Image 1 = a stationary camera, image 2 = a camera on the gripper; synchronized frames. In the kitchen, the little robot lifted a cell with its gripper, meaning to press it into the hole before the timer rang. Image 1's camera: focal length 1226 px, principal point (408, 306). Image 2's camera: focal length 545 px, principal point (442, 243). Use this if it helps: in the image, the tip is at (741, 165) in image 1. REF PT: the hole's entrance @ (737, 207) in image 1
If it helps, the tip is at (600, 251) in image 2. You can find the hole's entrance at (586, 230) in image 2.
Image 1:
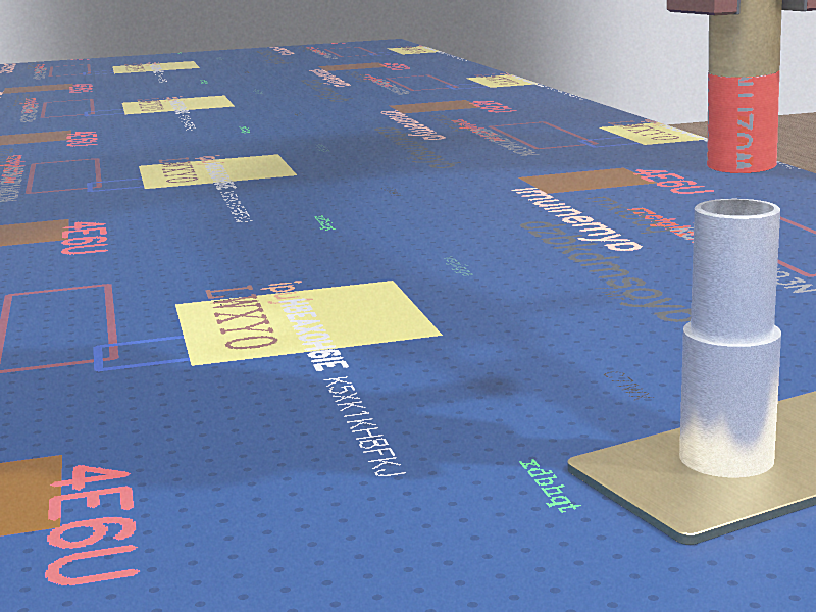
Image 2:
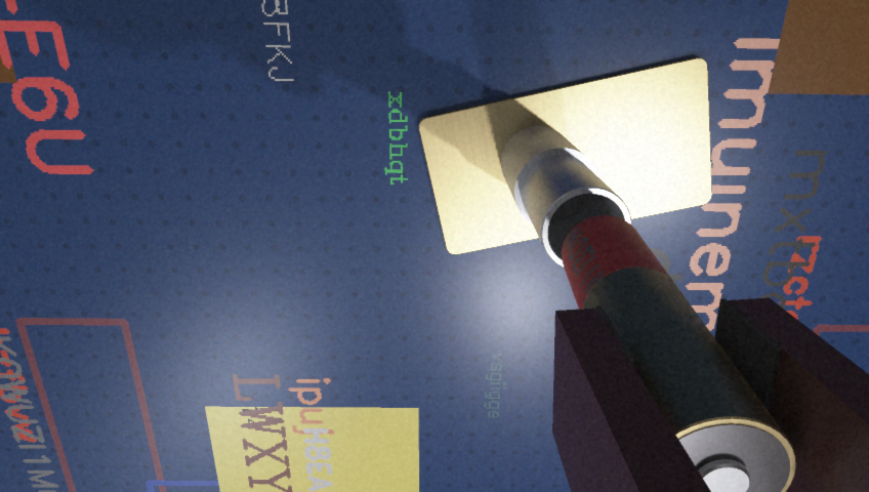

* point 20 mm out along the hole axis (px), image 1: (740, 135)
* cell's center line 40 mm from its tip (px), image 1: (745, 15)
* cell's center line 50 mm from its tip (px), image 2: (676, 395)
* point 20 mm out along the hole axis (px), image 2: (610, 263)
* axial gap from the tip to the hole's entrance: 12 mm
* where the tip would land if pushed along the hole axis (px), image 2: (587, 233)
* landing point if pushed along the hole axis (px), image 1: (739, 207)

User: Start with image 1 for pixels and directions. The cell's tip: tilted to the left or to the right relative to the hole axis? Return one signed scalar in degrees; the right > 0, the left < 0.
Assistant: 1

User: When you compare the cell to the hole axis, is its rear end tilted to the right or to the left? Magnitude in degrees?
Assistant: left, 1 deg

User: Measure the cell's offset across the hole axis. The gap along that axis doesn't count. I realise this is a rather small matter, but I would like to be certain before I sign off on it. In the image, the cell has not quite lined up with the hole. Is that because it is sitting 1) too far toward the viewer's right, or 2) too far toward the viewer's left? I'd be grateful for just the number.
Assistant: 1

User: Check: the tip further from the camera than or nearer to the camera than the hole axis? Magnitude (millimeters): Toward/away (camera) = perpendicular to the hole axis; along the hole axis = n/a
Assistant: 0 mm

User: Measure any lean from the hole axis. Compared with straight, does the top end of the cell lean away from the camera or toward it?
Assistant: toward

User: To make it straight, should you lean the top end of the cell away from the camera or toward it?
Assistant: away

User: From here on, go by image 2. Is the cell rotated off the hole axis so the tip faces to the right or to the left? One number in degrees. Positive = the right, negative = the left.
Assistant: 3

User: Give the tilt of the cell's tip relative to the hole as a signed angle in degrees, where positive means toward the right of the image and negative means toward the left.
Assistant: +3°

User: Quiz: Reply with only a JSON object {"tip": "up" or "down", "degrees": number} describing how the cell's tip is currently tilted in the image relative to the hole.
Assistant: {"tip": "up", "degrees": 3}

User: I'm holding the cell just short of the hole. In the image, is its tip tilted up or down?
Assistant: Up
